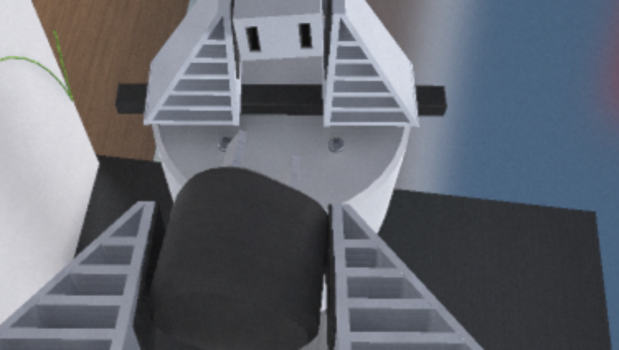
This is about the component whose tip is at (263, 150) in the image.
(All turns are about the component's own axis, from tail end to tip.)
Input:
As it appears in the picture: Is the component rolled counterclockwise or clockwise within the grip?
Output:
clockwise
